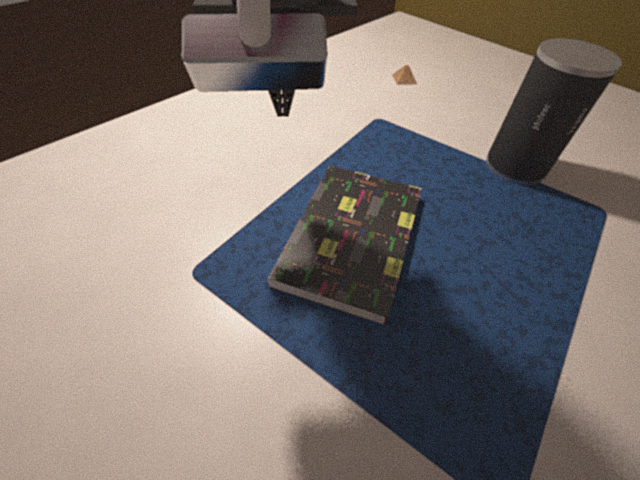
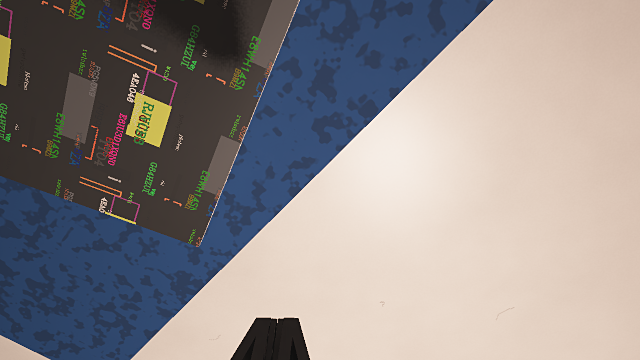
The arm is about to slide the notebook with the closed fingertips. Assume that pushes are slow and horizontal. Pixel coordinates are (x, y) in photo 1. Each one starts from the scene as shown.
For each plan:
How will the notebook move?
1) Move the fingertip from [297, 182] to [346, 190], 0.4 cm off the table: It slides, and turns clockwise by about 15° (seen from above).
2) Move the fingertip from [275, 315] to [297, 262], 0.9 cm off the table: It slides, and turns clockwise by about 10° (seen from above).
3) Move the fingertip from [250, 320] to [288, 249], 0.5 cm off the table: It slides, and turns clockwise by about 15° (seen from above).
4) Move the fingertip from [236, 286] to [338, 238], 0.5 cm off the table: It slides, and turns counterclockwise by about 20° (seen from above).
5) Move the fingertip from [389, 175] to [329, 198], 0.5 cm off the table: It slides, and turns counterclockwise by about 25° (seen from above).
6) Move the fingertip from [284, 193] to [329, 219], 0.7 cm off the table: It slides along with almost no turn.
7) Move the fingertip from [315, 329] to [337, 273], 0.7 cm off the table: It slides along with almost no turn.
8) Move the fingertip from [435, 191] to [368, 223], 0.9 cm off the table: It slides, and turns counterclockwise by about 20° (seen from above).
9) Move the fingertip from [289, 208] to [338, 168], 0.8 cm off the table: It slides, and turns clockwise by about 10° (seen from above).
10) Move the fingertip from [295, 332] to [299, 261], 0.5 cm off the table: It slides, and turns clockwise by about 15° (seen from above).
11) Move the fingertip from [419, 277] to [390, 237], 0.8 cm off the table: It slides, and turns counterclockwise by about 15° (seen from above).
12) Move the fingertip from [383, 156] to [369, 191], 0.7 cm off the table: It slides along with almost no turn.
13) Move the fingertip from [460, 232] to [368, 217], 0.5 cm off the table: It slides, and turns counterclockwise by about 20° (seen from above).
